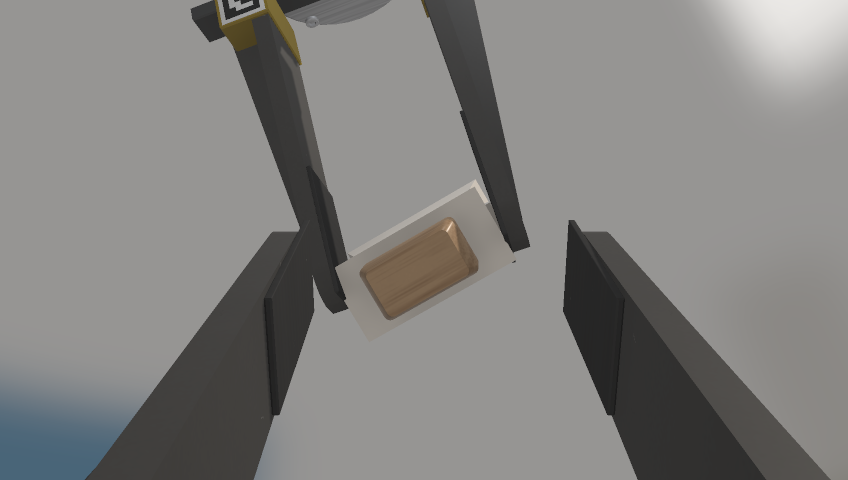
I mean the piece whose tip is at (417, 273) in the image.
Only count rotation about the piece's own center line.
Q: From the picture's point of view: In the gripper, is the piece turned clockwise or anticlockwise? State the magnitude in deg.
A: 10.9 deg anticlockwise
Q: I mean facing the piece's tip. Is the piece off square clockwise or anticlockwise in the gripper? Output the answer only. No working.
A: Anticlockwise
